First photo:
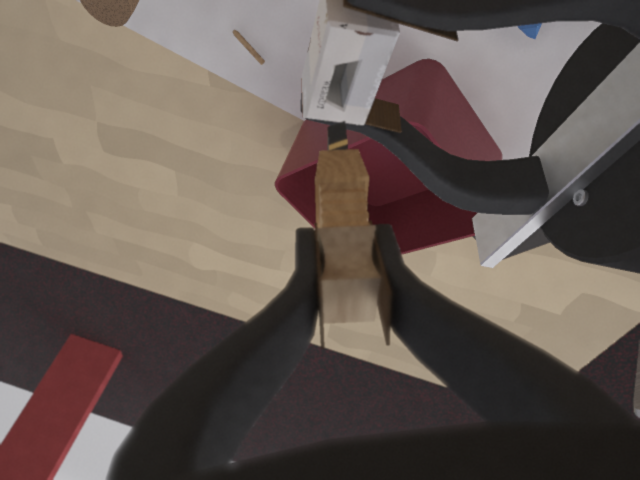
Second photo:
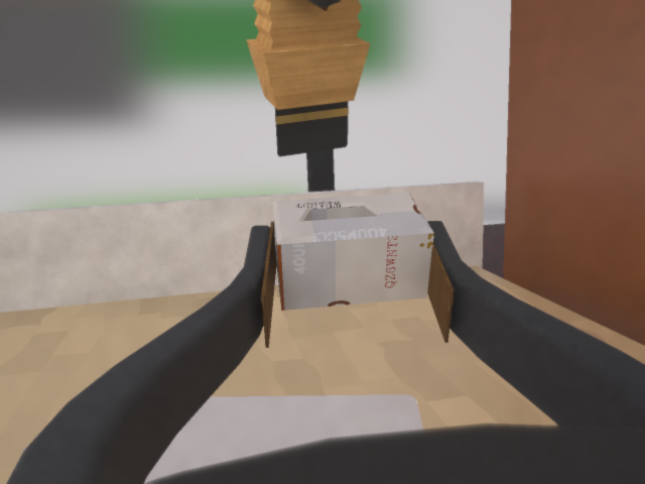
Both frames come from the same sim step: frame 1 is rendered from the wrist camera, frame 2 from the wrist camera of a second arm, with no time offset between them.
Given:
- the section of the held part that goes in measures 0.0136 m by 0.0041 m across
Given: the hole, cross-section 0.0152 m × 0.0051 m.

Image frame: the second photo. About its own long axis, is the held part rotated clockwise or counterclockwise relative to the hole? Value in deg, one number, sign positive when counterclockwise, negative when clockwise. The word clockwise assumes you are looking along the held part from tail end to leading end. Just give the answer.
13
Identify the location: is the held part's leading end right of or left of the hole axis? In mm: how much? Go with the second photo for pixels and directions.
left, 5.6 mm
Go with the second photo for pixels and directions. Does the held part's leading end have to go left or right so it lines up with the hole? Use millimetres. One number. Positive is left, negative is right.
-5.6
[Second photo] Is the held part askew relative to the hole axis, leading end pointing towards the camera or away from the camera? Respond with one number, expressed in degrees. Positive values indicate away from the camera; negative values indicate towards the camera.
0
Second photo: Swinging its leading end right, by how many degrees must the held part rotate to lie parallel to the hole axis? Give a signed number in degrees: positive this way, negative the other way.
0
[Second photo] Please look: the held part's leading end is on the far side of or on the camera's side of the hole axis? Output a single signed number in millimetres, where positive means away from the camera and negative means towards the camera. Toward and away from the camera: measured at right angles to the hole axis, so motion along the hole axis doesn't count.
0.0
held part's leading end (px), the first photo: (335, 140)
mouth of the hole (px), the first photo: (340, 85)
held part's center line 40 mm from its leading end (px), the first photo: (348, 288)
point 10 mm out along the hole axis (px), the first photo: (343, 114)
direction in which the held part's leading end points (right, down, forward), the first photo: [-0.05, -0.84, 0.54]
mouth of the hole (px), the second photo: (339, 211)
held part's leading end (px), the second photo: (309, 148)
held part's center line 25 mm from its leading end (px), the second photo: (306, 3)
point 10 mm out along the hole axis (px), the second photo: (339, 164)
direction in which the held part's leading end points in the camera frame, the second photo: [0.01, 0.86, 0.52]
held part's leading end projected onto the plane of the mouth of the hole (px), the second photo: (311, 211)
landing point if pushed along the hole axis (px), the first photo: (332, 101)
